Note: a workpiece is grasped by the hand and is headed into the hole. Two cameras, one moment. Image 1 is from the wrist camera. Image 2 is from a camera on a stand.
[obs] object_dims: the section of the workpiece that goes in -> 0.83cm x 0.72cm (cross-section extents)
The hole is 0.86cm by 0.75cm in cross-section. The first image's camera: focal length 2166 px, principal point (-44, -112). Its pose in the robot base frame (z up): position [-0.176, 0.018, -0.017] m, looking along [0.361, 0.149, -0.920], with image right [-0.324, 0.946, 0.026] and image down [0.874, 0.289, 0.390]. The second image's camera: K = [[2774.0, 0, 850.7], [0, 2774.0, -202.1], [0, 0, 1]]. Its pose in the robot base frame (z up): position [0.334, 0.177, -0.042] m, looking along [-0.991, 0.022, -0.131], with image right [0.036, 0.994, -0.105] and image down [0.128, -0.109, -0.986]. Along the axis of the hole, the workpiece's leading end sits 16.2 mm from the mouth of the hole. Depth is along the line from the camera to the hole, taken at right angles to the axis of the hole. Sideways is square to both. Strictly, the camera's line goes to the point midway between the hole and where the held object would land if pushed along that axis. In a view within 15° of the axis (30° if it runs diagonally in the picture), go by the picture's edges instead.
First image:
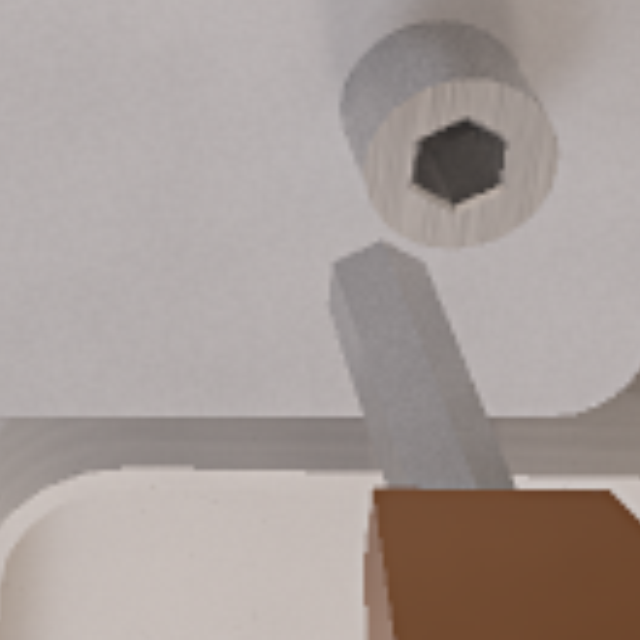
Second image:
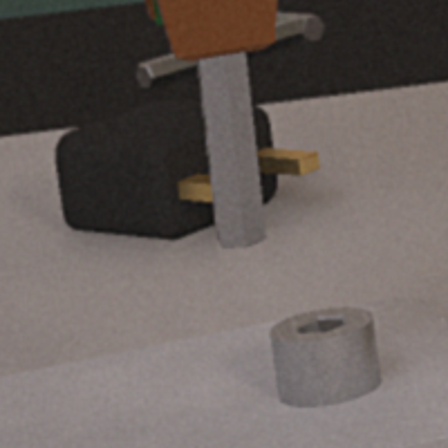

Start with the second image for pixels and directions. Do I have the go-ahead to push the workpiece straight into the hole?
Not yet. Swing the workpiece's tail end 2 degrees to the far side, pivoting on its leading end. Shift the workpiece 11 mm right and 2 mm to the far side. Then slide it straight in.
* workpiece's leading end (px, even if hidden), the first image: (374, 280)
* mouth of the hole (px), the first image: (461, 165)
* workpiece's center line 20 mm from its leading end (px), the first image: (436, 450)
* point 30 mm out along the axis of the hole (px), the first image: (561, 376)
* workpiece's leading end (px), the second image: (242, 241)
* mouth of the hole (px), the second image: (321, 324)
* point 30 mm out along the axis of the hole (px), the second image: (297, 144)
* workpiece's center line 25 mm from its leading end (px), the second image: (224, 90)
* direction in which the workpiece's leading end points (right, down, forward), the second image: [0.07, 0.98, 0.17]
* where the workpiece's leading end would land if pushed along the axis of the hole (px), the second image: (255, 339)
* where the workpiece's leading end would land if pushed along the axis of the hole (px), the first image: (335, 173)
